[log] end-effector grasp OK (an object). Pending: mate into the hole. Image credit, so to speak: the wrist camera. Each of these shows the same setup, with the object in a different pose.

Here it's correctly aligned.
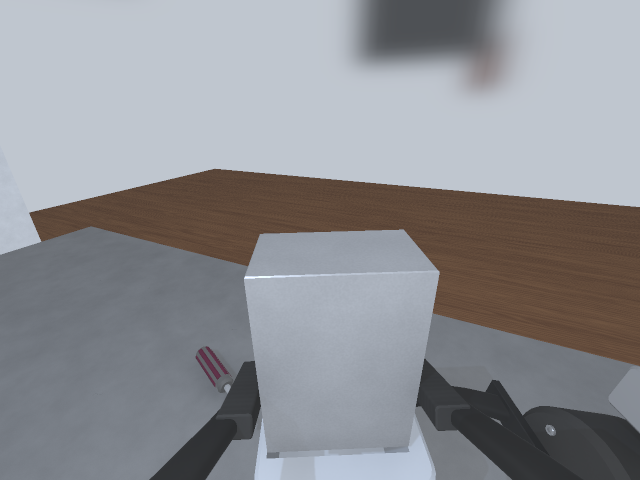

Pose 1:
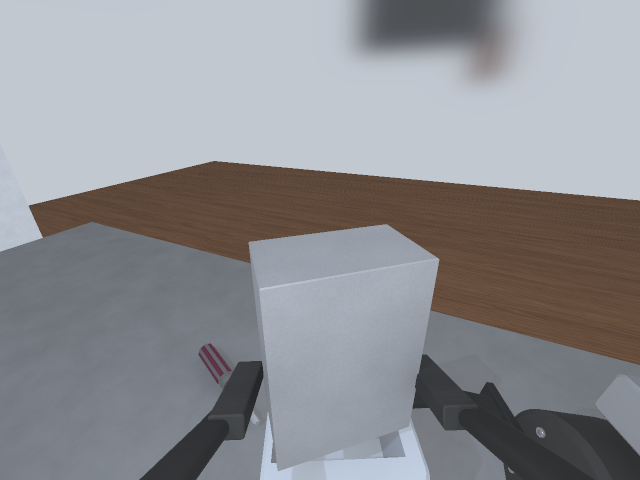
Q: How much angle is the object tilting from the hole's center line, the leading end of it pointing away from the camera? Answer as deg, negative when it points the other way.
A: -2

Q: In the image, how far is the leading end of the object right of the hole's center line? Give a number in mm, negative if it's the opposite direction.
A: -0.7

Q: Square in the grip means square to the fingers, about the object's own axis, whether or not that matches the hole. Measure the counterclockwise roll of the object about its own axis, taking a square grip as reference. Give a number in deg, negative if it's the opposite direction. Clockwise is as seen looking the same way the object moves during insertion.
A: +15

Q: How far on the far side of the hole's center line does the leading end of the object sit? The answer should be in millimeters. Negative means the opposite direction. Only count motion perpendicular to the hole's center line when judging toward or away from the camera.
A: -3.5

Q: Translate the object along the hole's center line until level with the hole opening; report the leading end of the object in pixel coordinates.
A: (333, 427)

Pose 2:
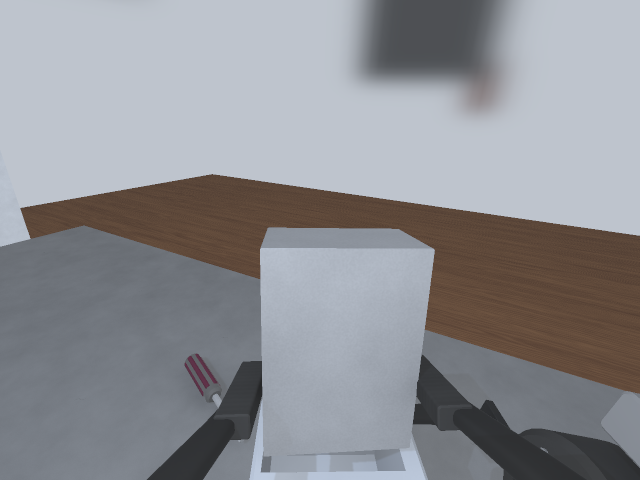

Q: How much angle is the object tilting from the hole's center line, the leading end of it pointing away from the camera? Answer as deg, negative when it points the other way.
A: -8

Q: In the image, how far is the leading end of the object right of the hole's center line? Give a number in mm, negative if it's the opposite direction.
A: +0.3

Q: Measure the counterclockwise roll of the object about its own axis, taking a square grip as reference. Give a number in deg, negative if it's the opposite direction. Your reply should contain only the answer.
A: +3

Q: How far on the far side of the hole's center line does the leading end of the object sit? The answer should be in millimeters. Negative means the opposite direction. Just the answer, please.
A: -0.4

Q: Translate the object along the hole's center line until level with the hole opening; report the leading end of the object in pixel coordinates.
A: (330, 430)
